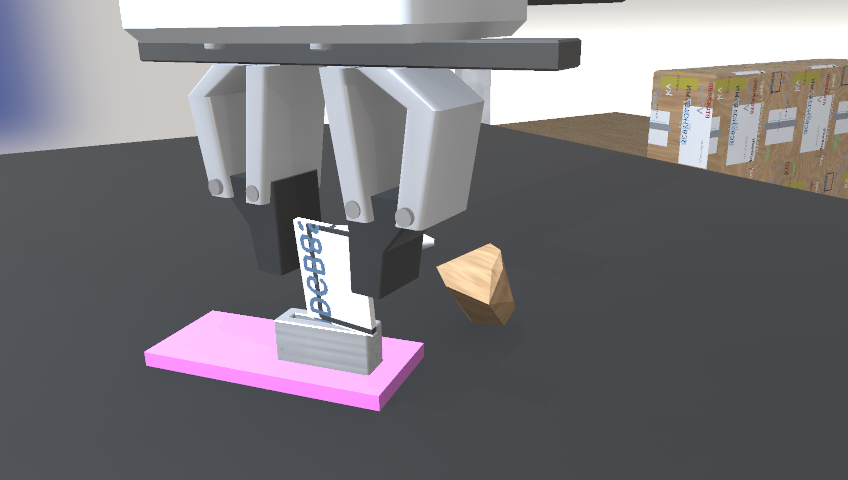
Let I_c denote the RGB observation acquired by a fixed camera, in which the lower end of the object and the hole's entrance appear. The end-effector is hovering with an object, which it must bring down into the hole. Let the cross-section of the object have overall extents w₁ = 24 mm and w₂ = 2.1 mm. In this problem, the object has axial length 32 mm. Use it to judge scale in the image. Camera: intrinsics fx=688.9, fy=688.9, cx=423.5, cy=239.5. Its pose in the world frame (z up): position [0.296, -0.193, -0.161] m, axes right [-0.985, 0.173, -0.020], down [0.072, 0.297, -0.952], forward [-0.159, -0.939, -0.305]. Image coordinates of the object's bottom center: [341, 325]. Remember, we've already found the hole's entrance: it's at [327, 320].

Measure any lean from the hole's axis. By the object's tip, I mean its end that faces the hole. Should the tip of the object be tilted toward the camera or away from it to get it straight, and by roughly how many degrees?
Toward the camera, 7°

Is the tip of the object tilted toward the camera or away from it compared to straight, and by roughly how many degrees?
Away from the camera, 7°

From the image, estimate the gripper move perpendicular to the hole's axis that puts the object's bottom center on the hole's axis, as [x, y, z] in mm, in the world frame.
[3.9, -14.4, 0.0]

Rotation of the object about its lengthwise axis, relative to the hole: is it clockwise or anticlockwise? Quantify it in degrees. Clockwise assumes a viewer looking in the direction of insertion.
clockwise, 12 deg

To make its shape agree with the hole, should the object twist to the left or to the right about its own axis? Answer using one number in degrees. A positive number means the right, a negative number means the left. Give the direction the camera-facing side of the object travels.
12

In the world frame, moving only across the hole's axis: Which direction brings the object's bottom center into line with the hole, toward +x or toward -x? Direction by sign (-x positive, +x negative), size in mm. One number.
-3.9

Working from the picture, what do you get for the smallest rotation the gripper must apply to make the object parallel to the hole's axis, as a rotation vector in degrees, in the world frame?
[7, -4, 0]

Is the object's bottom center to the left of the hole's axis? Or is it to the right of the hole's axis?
right

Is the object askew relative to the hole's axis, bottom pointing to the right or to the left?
right

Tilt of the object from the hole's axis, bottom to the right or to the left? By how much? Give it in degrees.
right, 4 deg

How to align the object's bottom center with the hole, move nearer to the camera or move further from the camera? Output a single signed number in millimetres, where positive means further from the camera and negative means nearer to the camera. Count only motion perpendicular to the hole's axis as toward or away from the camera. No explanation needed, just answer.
14.3

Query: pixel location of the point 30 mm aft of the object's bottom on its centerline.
[329, 232]

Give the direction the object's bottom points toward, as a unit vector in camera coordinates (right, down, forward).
[0.06, 0.90, 0.42]

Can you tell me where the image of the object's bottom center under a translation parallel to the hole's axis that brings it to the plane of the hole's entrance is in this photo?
[342, 338]
